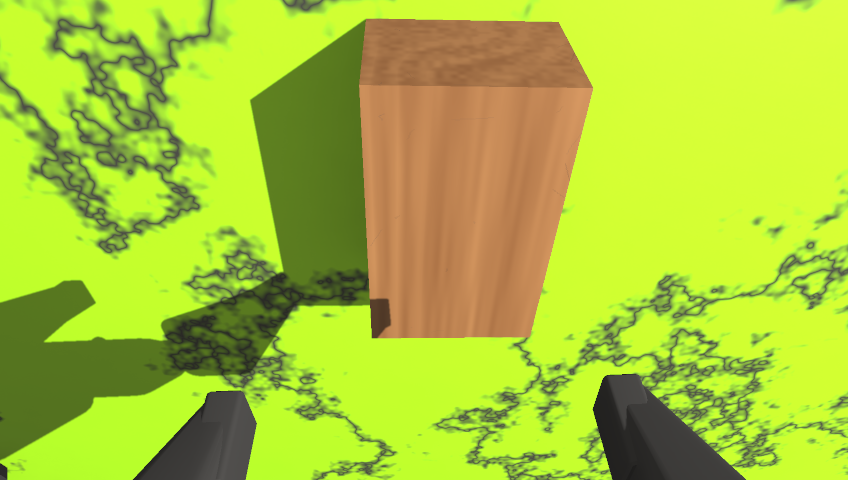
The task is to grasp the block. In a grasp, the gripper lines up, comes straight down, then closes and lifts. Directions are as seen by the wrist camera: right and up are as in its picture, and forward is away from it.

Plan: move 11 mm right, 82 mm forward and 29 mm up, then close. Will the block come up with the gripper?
Yes.

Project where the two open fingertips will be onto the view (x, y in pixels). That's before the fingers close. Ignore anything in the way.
[348, 261] and [558, 253]

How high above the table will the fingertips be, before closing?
21 mm
